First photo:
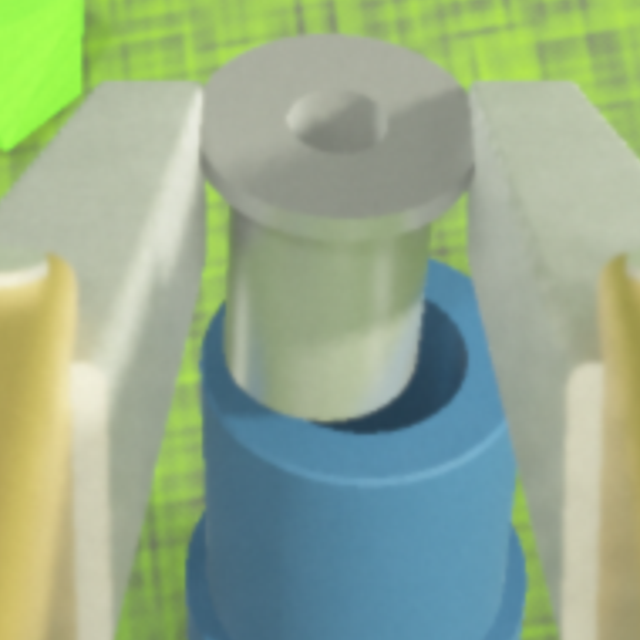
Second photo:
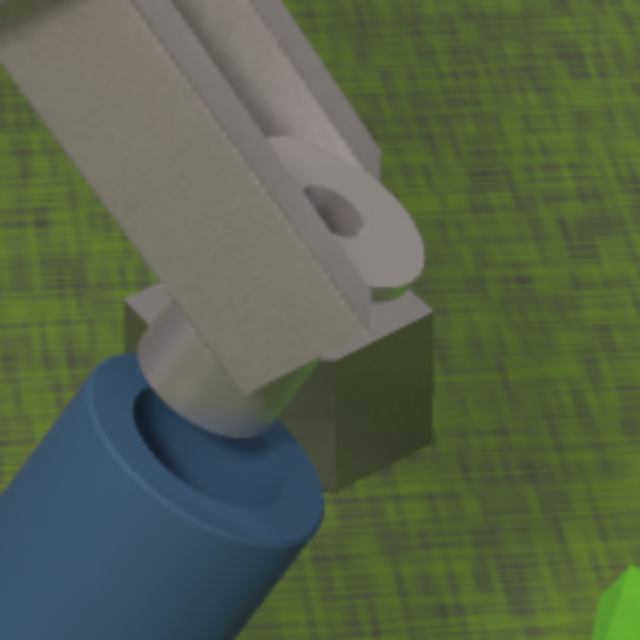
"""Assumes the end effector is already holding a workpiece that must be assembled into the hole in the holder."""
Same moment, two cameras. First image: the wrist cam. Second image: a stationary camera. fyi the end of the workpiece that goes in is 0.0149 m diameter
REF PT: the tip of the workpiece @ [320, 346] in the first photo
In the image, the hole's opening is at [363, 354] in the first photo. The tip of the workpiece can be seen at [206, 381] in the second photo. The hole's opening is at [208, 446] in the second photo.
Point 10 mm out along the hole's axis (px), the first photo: [367, 263]
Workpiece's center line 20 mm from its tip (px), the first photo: [335, 151]
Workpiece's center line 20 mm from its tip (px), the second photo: [316, 232]
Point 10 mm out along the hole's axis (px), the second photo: [265, 370]
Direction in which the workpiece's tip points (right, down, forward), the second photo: [-0.59, 0.74, 0.32]
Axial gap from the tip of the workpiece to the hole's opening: 4 mm
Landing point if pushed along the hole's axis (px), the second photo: [183, 411]
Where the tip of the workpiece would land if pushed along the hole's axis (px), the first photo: [319, 382]

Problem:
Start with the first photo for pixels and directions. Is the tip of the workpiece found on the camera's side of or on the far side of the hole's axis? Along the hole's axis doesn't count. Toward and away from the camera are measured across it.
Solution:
Camera's side

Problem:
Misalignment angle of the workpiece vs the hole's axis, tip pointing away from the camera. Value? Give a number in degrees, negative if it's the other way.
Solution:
1

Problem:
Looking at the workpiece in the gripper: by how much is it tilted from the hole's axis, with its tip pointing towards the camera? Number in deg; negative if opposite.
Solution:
-1

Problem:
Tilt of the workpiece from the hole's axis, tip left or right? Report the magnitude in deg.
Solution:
Left, 2°

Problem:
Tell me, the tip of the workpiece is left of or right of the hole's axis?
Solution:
Left

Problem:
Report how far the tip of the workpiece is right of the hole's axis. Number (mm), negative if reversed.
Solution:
-3

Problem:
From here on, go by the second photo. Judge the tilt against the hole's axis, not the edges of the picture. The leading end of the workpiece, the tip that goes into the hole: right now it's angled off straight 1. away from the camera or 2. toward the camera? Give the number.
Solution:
1

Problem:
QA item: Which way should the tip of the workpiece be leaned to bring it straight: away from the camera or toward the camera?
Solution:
The tip should be leaned 3° toward the camera.
